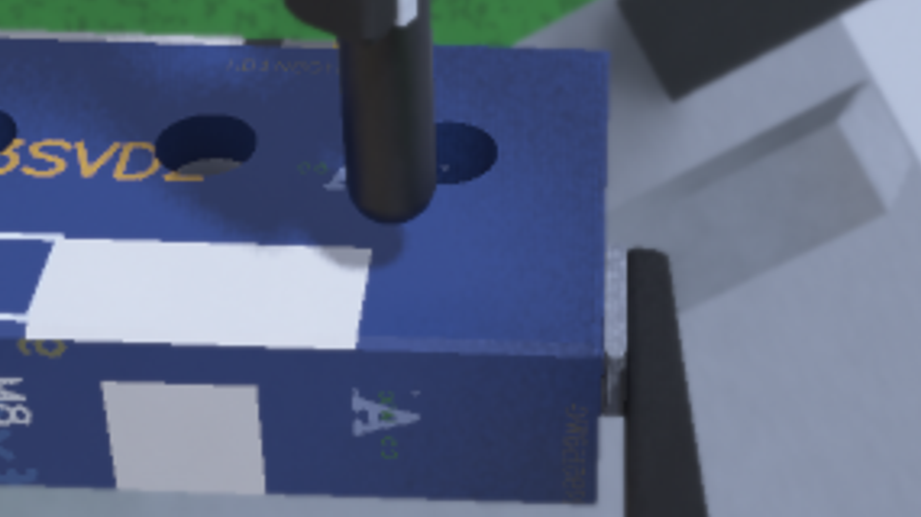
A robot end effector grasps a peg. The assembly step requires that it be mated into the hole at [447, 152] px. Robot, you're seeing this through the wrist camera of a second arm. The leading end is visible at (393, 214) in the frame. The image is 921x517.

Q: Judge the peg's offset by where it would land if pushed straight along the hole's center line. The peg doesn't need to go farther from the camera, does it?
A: Yes, it does.
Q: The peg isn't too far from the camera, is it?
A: No, it isn't.
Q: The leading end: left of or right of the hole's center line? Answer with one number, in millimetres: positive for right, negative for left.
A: -4.5
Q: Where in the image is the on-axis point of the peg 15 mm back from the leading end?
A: (385, 56)
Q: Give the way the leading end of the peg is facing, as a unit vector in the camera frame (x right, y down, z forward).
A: [-0.02, 0.85, 0.53]
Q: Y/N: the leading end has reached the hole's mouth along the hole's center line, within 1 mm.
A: No
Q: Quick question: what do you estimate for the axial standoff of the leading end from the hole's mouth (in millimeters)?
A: 6.4 mm
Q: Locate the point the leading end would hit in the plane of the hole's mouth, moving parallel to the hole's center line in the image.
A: (395, 276)
